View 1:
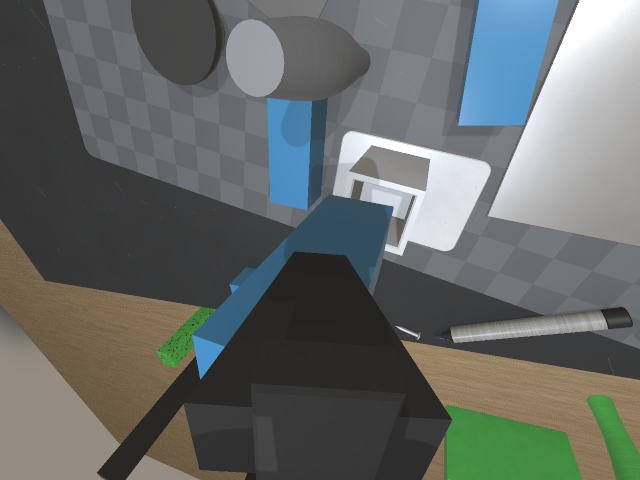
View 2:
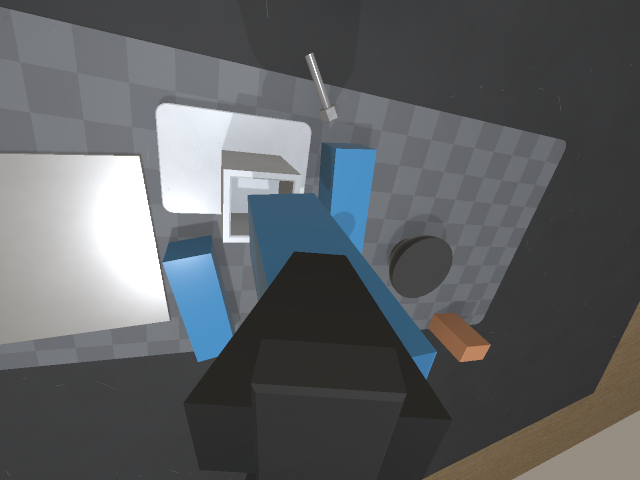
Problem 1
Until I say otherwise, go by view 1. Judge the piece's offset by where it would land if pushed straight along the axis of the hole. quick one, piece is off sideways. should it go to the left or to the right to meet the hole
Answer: to the right
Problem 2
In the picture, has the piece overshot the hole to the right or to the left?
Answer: It has overshot to the left.
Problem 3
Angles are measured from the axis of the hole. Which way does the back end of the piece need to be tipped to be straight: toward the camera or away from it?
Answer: The back end needs to be tipped away from the camera.
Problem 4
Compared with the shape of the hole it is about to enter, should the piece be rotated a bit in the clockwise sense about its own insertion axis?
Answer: Yes
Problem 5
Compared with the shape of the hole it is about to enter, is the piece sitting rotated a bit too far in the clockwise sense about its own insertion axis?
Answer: No
